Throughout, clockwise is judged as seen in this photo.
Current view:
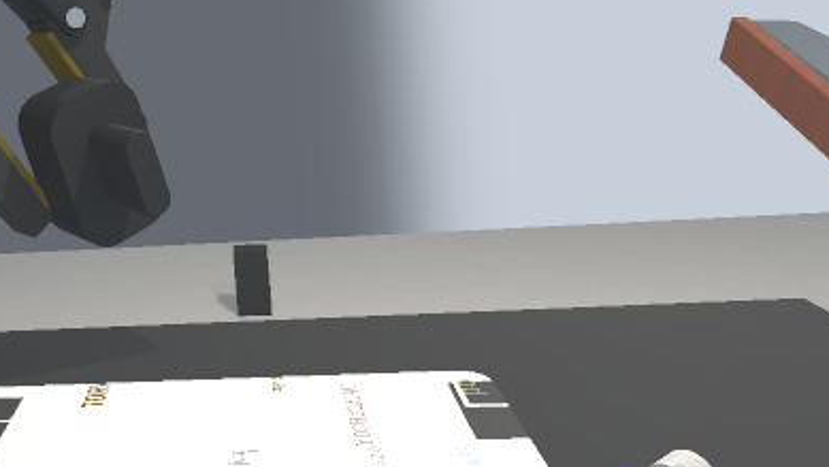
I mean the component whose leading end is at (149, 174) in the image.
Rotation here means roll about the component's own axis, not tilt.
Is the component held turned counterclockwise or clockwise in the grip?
clockwise
